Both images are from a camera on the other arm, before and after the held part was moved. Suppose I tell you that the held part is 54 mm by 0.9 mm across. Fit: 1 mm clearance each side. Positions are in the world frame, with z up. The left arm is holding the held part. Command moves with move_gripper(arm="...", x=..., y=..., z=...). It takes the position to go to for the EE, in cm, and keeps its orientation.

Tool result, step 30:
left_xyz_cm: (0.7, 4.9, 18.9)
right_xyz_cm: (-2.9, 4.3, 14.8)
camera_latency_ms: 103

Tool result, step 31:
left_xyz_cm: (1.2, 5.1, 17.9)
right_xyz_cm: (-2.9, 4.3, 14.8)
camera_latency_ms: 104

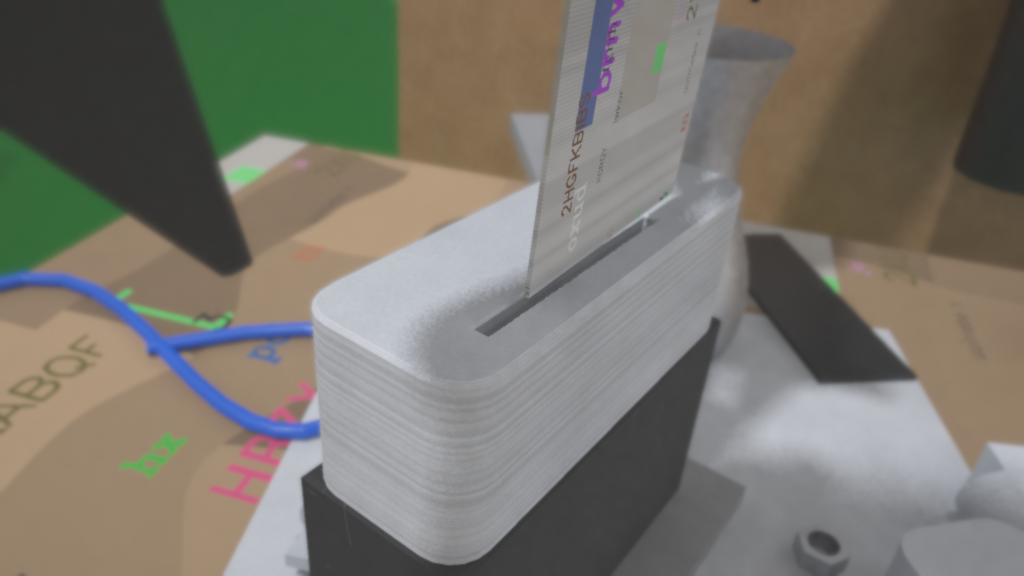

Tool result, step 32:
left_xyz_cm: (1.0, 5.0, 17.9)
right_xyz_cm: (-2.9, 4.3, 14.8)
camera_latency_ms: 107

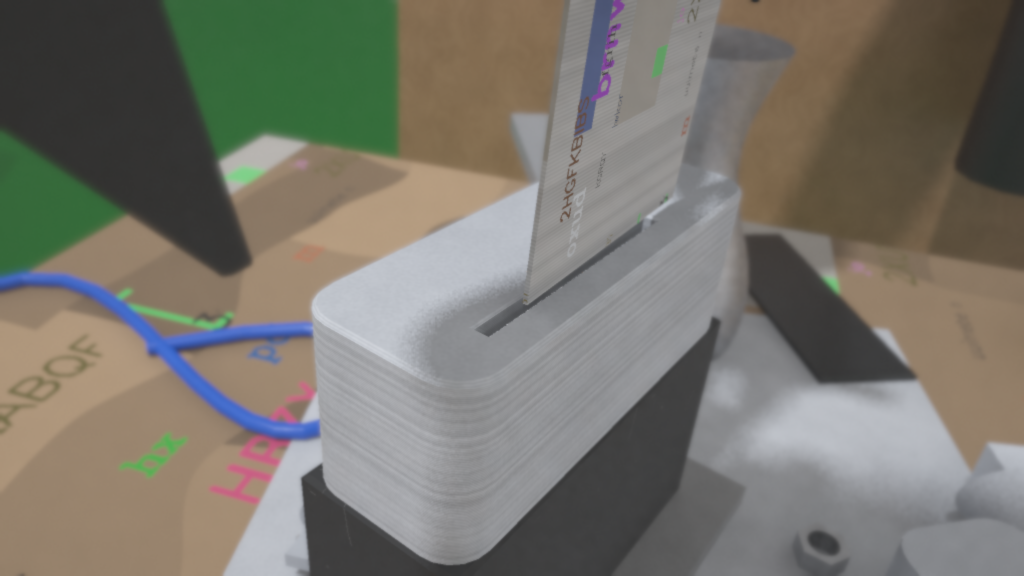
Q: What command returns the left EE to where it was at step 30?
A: move_gripper(arm="left", x=0.7, y=4.9, z=18.9)

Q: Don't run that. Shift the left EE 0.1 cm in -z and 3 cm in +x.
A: move_gripper(arm="left", x=4.0, y=5.0, z=17.8)
